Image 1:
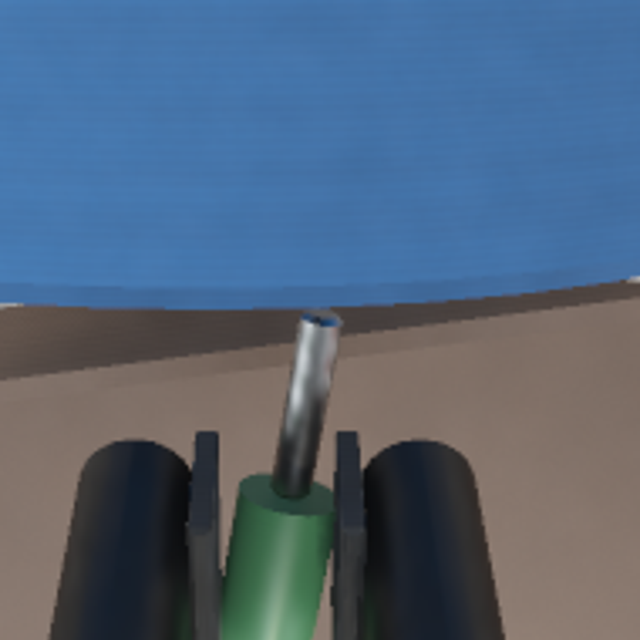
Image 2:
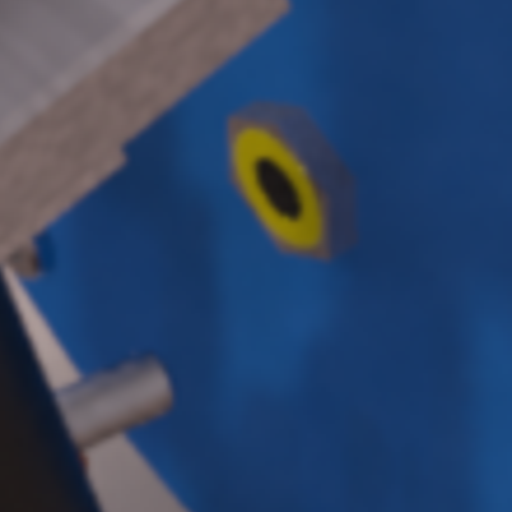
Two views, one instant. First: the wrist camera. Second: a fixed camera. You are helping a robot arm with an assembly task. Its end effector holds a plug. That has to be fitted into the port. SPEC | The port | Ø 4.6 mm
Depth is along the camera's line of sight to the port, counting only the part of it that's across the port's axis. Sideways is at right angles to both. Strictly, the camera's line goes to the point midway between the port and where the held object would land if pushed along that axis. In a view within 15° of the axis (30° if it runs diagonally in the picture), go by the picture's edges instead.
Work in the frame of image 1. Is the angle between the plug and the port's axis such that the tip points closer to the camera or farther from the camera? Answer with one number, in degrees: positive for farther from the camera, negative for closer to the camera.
-1.3

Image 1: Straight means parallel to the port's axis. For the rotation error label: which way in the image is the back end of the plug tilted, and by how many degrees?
Left, 9.4°

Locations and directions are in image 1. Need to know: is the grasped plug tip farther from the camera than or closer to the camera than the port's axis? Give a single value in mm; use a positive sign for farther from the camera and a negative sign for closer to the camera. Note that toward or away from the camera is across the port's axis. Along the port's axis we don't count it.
5.2

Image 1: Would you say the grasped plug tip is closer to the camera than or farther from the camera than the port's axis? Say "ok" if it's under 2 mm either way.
Farther
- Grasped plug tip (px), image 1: x=323, y=313
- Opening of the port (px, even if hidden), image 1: x=283, y=188
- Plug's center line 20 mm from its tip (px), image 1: x=286, y=512
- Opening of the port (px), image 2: x=278, y=188
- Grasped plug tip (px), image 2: x=165, y=375
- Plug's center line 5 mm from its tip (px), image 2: x=92, y=410
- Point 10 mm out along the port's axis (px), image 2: x=150, y=266
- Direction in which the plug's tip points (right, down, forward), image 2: [0.85, -0.35, 0.39]
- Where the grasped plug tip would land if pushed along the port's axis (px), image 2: x=319, y=279
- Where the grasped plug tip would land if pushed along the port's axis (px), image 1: x=325, y=177
